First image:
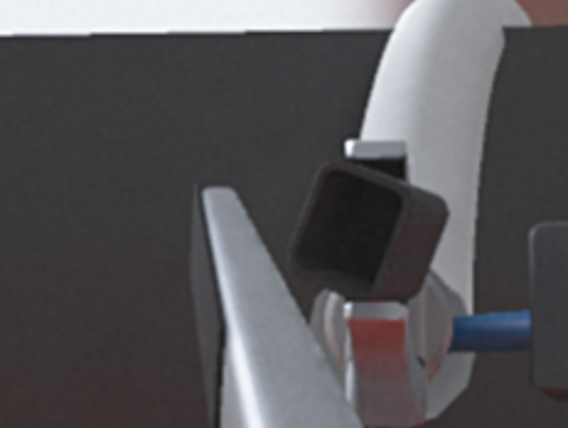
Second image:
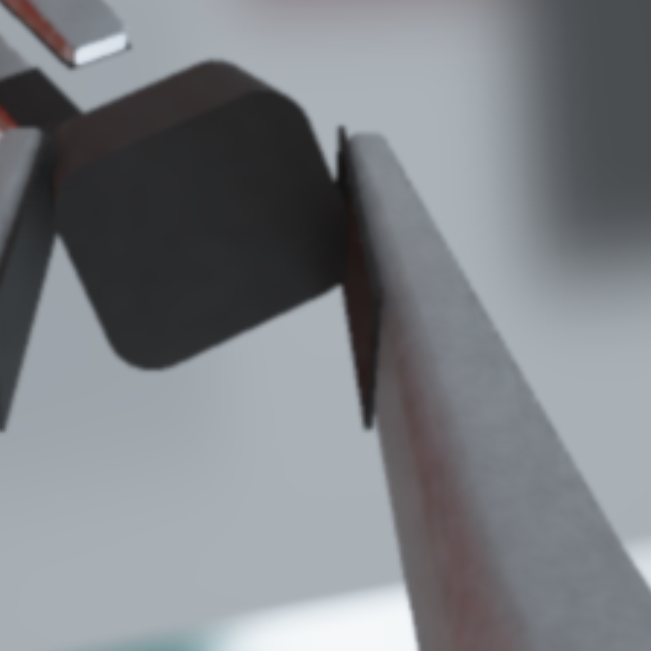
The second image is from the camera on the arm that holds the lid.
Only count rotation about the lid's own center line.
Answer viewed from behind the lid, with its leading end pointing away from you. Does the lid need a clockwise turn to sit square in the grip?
yes
